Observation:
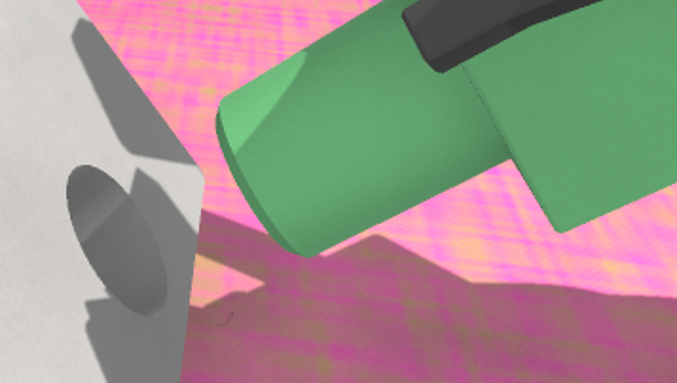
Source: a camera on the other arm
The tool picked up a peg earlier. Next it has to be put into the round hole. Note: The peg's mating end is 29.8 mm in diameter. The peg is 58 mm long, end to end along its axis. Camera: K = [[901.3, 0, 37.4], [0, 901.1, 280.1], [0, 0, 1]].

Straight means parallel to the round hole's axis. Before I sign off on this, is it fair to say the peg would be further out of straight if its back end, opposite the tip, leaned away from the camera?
Yes

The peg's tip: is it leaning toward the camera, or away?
toward
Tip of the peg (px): (256, 183)
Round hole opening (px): (119, 239)
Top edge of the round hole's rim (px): (79, 165)
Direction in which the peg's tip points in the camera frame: [-0.78, 0.44, 0.45]

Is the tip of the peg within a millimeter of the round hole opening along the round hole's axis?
No
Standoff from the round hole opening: 2.68 cm
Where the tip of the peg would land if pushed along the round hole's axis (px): (125, 252)
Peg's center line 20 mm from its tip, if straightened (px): (371, 122)
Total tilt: 3 degrees
